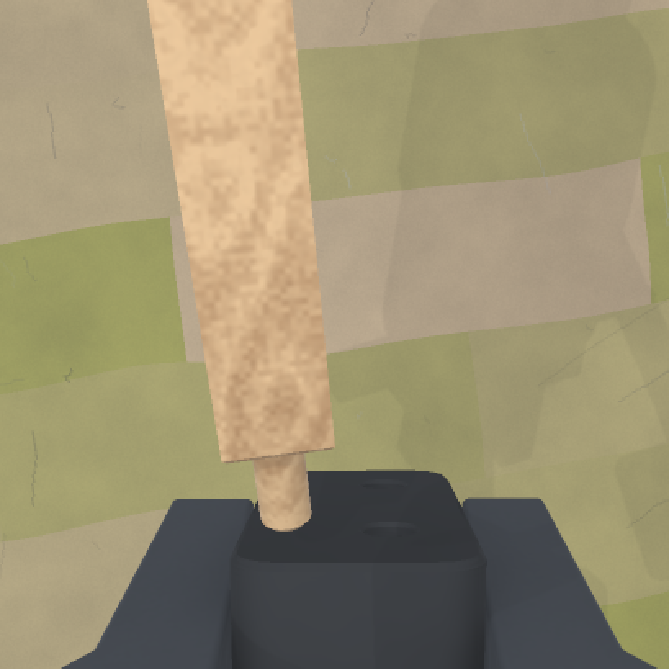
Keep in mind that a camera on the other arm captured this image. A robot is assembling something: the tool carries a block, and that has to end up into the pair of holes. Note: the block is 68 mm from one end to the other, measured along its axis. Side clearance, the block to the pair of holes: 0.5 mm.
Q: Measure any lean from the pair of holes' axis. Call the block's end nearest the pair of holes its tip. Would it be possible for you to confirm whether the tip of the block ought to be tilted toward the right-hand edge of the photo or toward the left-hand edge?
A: It ought to be tilted toward the left-hand edge.

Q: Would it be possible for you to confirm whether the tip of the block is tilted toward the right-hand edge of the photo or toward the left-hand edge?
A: It is tilted toward the right-hand edge.

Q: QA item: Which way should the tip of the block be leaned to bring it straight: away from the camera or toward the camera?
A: The tip should be leaned 18° toward the camera.

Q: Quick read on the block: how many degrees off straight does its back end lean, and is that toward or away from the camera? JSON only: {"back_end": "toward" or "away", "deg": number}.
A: {"back_end": "toward", "deg": 18}

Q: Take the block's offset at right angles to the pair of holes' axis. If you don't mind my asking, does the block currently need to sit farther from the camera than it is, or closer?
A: farther

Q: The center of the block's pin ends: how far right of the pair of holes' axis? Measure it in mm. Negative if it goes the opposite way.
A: -12

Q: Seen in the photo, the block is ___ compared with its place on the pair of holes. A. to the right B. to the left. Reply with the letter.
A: B

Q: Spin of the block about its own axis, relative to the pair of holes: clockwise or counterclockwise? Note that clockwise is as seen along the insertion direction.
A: Counterclockwise

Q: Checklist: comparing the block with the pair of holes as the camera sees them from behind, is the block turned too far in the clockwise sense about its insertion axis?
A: No

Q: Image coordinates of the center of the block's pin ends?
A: [278, 460]

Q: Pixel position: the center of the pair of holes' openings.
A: [385, 504]

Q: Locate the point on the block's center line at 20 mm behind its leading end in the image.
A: [254, 273]

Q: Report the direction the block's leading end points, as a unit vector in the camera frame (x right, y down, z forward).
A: [0.08, 0.88, 0.46]

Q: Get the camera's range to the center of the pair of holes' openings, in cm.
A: 11.4 cm

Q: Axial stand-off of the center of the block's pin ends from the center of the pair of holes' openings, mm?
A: 8 mm

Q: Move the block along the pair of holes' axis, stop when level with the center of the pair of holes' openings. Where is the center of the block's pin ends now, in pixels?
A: [279, 534]

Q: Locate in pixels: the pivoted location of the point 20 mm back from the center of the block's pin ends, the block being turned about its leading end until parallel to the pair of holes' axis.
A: [275, 264]

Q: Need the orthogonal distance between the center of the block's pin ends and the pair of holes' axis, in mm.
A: 19
